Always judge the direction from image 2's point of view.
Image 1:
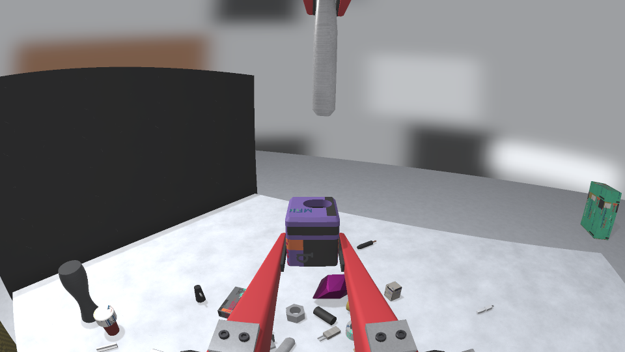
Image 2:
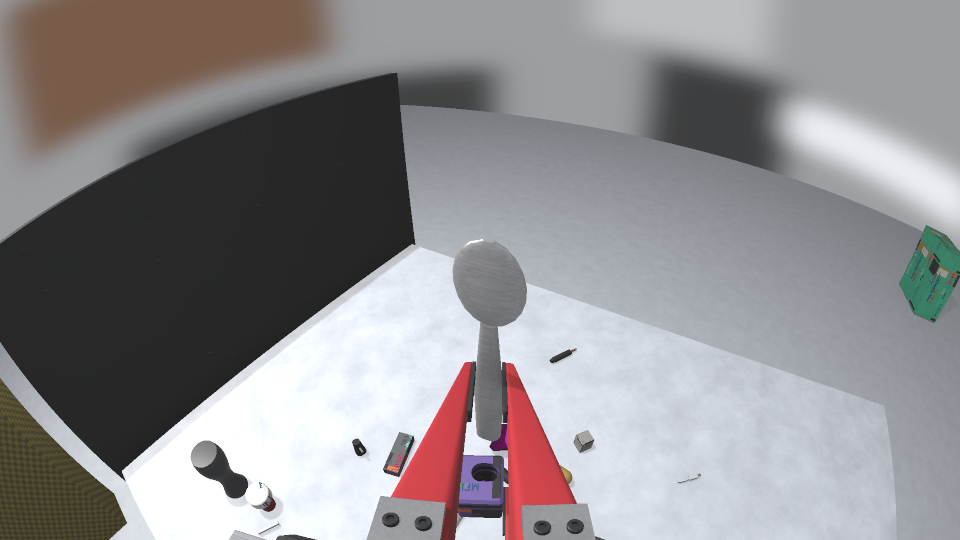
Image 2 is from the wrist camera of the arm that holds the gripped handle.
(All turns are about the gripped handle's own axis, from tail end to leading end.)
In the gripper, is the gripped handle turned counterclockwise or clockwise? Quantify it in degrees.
20° clockwise
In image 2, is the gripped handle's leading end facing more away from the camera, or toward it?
Away
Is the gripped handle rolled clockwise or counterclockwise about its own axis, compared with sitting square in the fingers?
Clockwise
